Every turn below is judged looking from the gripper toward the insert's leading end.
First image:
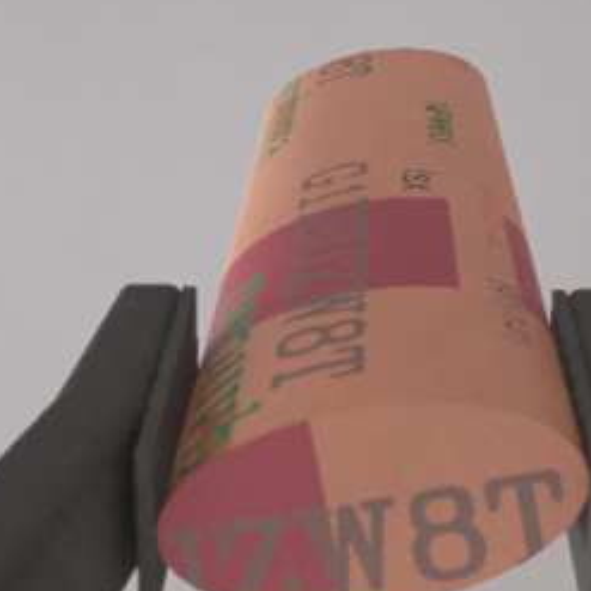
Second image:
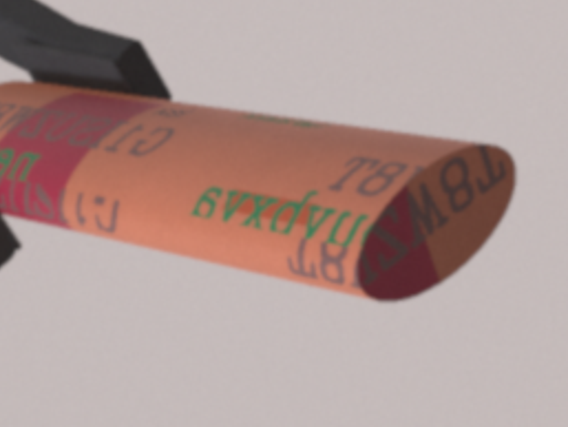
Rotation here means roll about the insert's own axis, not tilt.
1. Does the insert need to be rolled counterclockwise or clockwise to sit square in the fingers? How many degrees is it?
clockwise, 11°
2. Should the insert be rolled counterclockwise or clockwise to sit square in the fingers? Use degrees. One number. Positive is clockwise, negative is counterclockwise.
11
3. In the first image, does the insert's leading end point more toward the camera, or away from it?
away
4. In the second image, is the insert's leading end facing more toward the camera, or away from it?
toward
